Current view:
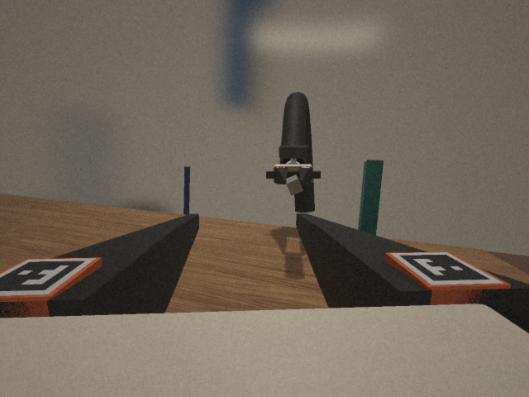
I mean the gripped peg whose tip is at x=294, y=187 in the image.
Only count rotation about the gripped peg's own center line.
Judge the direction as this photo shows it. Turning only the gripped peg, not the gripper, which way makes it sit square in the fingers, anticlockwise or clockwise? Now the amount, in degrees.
24° clockwise

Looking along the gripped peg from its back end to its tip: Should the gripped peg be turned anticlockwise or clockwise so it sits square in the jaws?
Anticlockwise

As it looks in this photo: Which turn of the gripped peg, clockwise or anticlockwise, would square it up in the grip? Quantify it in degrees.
24° clockwise

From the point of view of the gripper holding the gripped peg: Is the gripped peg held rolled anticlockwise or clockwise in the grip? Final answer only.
Clockwise
